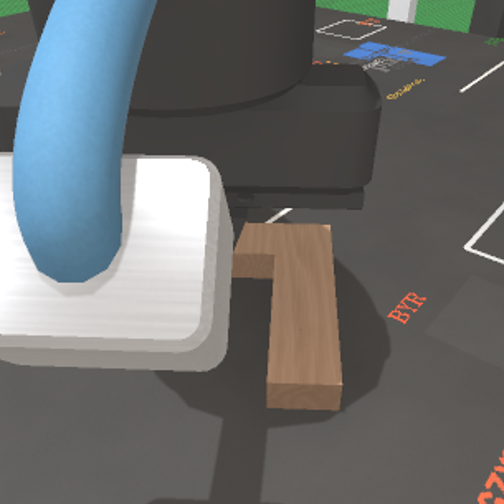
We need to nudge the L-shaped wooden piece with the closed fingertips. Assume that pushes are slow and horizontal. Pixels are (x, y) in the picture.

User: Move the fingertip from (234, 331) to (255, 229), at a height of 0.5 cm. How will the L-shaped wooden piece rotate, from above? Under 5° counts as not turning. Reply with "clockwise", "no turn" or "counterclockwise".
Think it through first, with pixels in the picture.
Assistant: In the picture, it goes mostly up.
The center of mass is at (272, 282).
The push's line passes left of the center of mass.
Pushing up, left of the center of mass, turns it clockwise.
Answer: clockwise
